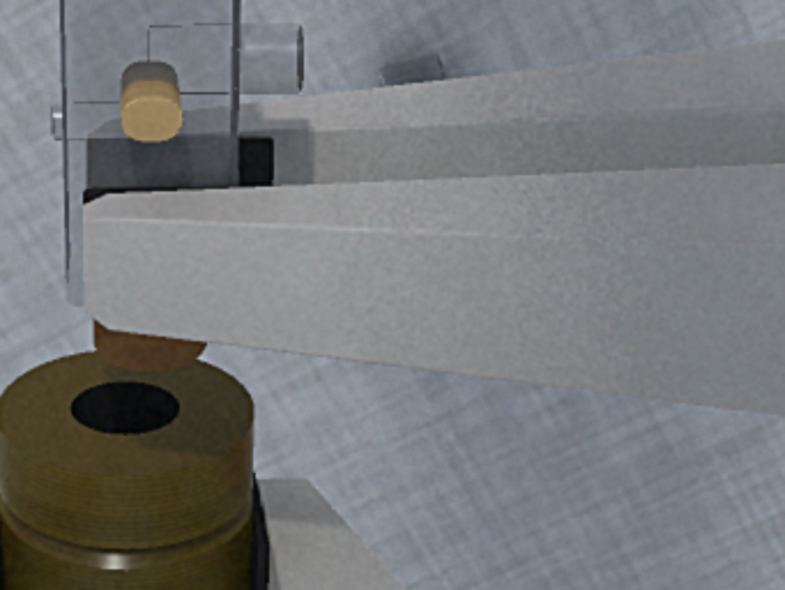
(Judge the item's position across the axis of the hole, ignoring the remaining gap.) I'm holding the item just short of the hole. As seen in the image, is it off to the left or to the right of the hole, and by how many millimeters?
To the right, 2.1 mm
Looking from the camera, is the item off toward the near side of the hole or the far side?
Near side
